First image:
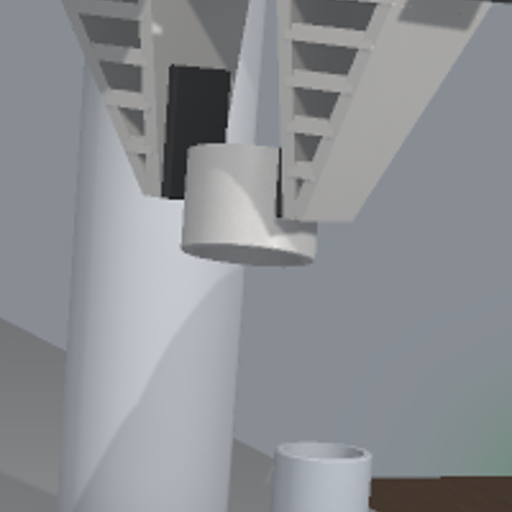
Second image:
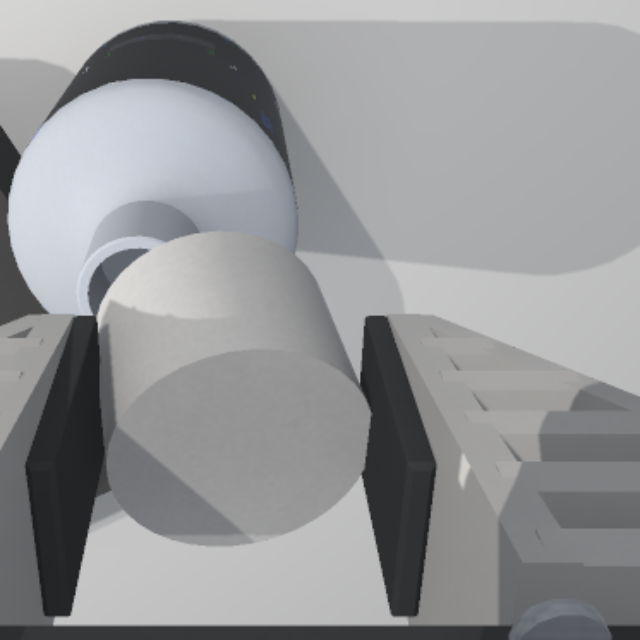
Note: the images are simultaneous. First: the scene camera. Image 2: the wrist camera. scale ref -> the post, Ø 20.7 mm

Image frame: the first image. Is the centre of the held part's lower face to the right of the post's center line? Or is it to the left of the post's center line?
left
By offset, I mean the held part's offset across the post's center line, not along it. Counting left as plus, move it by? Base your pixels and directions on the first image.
-18.7 mm
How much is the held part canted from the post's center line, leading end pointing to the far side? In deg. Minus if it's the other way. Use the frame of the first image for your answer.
-14
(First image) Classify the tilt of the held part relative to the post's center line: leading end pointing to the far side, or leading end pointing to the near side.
near side
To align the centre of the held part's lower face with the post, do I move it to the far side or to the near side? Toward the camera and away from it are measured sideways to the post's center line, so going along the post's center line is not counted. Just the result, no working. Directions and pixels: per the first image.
far side
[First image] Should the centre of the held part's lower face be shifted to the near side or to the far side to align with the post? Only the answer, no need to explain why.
far side
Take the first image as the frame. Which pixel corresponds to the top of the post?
(324, 450)
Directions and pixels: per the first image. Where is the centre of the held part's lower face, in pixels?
(248, 256)
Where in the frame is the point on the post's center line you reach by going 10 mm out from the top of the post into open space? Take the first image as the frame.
(327, 406)
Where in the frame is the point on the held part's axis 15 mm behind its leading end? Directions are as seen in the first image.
(253, 186)
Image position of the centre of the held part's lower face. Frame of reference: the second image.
(211, 330)
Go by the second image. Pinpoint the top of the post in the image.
(140, 297)
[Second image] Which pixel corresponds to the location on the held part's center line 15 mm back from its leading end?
(232, 415)
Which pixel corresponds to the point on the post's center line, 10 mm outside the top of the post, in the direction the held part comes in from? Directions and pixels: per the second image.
(134, 323)
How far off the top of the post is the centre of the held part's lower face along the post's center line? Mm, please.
41.6 mm
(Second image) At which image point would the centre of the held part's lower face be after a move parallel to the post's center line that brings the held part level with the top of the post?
(216, 213)
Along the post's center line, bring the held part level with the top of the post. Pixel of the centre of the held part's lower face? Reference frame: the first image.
(234, 447)
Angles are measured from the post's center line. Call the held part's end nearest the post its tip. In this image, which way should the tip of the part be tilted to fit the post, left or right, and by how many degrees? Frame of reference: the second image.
Right, 11 degrees
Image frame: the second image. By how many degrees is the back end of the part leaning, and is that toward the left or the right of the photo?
11°, toward the right.
